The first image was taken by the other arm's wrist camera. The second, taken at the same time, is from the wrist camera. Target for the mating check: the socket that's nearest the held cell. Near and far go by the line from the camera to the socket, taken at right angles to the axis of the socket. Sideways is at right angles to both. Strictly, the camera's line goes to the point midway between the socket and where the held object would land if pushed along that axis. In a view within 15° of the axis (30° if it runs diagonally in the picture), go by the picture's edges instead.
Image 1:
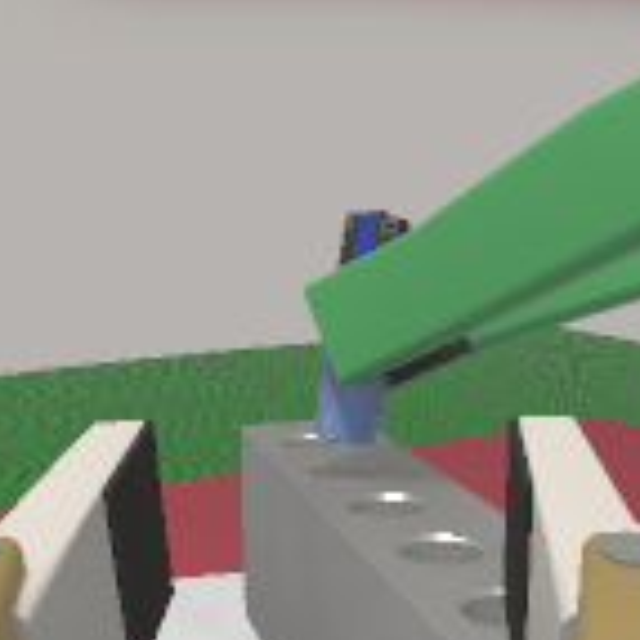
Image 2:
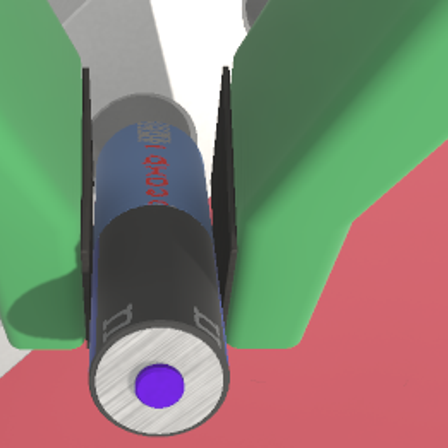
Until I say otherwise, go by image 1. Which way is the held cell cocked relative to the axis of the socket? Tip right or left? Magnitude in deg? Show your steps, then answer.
Tip at (345, 441)
50 mm back along its center line: (378, 217)
If it were straight, that would be at (348, 213)
The difference has a component of 30.7 px right
At about 4.66 px/mm, that's 30.7 / 4.66 = 6.6 mm
Its tail end leans asin(6.6 / 50) = 8° that way, so its tip points left
Answer: left, 8°
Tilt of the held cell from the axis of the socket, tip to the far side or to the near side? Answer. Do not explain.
near side
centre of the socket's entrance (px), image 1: (345, 469)
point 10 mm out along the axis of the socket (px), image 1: (345, 425)
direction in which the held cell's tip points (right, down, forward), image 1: [-0.15, 0.97, 0.19]
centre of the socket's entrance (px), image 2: (139, 148)
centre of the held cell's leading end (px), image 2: (150, 171)
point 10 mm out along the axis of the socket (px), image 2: (153, 184)
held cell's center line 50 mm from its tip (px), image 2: (159, 382)
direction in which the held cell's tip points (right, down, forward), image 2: [0.01, -0.58, 0.82]
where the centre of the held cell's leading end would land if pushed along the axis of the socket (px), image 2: (140, 148)
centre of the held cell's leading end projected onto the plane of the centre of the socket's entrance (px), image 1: (344, 469)
